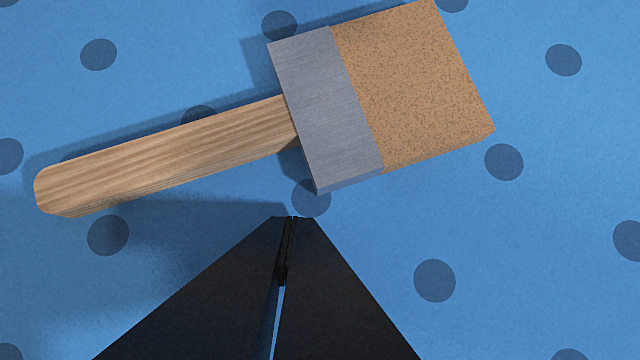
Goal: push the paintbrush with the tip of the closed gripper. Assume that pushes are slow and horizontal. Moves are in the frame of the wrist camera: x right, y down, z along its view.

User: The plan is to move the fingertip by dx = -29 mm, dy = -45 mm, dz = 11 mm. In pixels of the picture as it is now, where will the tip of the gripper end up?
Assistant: (219, 106)

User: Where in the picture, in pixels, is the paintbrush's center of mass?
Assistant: (310, 114)

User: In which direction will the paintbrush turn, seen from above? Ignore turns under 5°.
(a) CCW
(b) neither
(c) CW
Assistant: c

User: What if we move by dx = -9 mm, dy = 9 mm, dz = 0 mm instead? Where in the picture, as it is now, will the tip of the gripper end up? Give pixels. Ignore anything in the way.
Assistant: (266, 249)

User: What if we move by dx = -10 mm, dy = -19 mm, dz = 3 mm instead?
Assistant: (266, 174)
